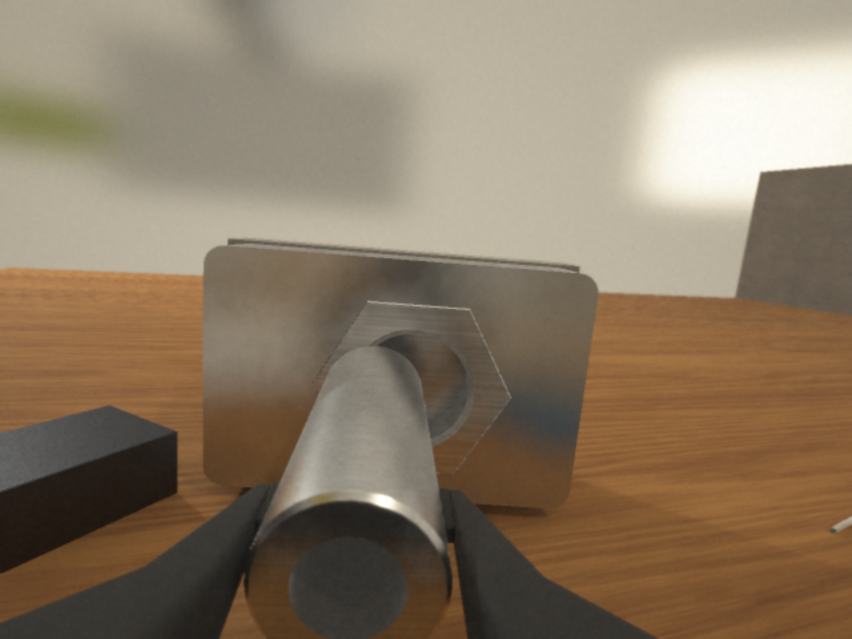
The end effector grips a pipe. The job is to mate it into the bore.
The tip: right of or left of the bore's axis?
left
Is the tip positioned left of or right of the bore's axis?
left
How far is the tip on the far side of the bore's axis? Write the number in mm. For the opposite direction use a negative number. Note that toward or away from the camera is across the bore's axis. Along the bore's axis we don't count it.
2.3
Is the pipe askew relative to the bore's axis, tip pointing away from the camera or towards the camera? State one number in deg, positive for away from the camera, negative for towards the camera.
-1
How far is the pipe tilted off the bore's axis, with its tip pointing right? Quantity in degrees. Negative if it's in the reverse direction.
-2
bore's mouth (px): (411, 390)
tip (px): (373, 393)
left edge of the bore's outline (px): (355, 384)
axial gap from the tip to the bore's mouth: 0.8 mm
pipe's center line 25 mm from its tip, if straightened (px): (366, 420)
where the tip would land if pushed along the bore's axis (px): (373, 393)
